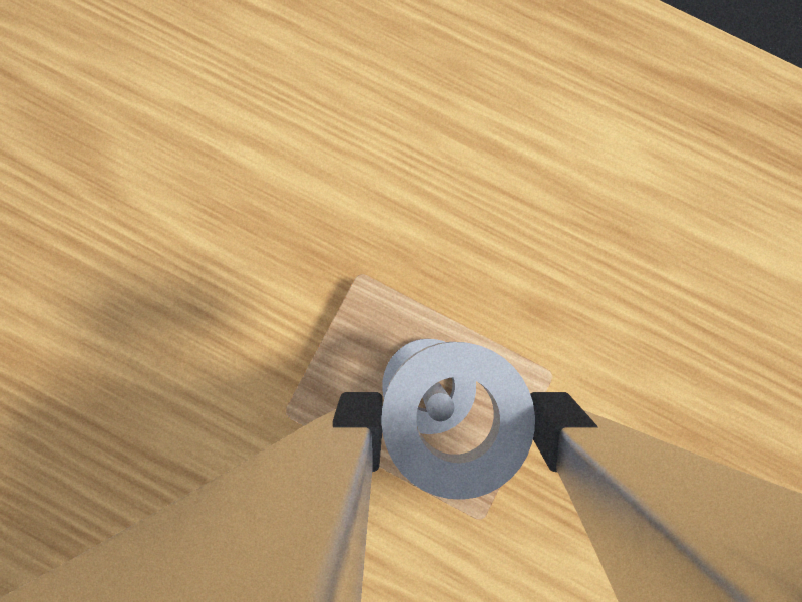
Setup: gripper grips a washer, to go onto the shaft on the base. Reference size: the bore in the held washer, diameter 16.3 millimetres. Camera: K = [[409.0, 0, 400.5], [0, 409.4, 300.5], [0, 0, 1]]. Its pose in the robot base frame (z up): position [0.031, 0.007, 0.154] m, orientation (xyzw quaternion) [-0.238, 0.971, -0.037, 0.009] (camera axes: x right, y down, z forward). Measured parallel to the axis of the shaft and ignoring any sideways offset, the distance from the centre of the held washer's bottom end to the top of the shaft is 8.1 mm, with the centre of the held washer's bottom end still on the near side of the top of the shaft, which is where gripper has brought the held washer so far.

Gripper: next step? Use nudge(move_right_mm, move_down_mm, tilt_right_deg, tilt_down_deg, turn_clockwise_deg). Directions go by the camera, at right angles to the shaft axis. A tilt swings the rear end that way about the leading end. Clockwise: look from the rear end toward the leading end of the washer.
nudge(-2.1, 0.2, 0, 0, 0)
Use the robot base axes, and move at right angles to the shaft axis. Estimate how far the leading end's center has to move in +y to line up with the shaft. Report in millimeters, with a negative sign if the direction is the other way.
1
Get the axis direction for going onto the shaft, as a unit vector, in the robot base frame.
[0.00, 0.00, -1.00]
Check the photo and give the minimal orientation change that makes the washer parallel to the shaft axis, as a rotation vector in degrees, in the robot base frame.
[0, 0, 0]
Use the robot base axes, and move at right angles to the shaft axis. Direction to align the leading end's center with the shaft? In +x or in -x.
+x
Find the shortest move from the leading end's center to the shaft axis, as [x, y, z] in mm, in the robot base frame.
[1.8, 1.1, 0.0]
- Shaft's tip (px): [440, 407]
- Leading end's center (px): [454, 413]
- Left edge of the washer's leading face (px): [382, 413]
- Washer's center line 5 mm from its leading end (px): [457, 419]
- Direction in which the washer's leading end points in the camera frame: [0.00, 0.08, 1.00]
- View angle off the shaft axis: 12°
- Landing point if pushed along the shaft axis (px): [449, 406]
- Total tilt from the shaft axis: 0°
